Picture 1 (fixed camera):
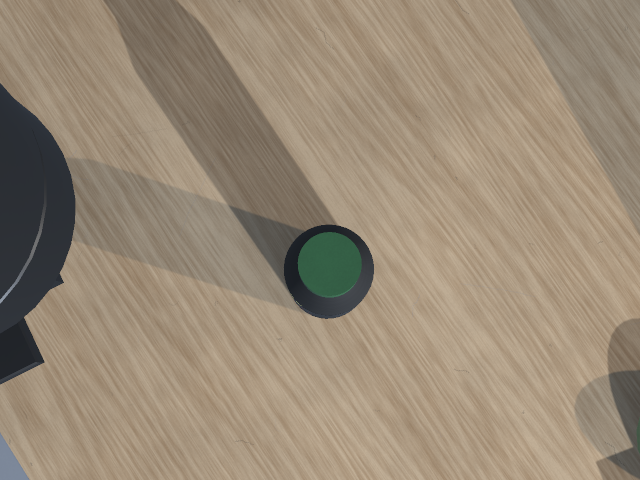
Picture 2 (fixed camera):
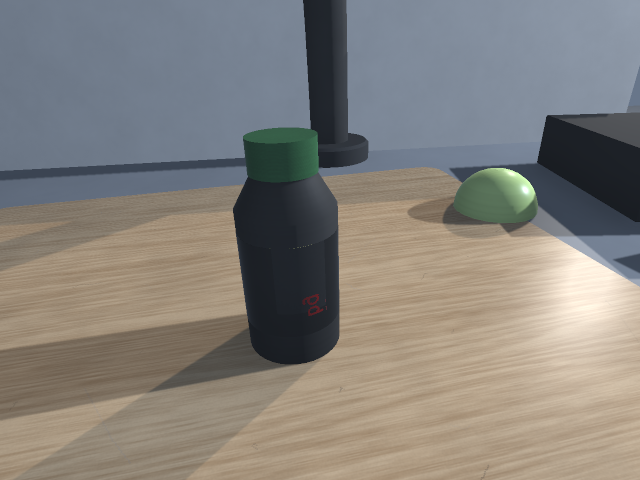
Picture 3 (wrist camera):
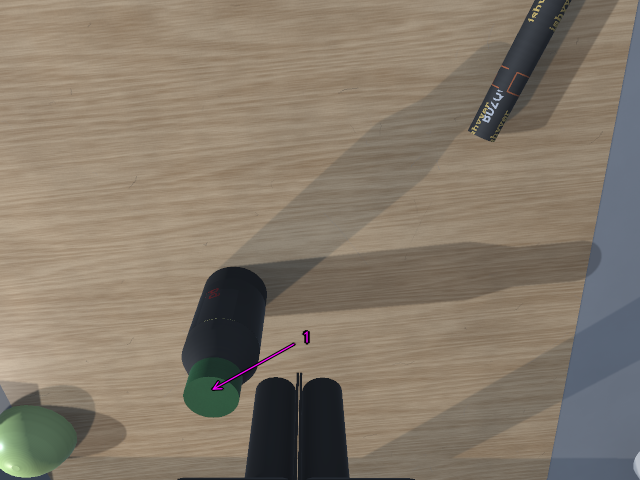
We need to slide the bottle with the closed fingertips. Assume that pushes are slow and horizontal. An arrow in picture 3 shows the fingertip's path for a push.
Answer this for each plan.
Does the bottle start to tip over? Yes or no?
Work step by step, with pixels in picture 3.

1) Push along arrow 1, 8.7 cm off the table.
Center of mass: (226, 332)
Path: (293, 344) to (213, 389)
The push is 8.7 cm up, and the edge of the base is 2.1 cm past the center of mass.
Tipping takes table friction over about 0.2, and most tables have more.
Answer: Yes
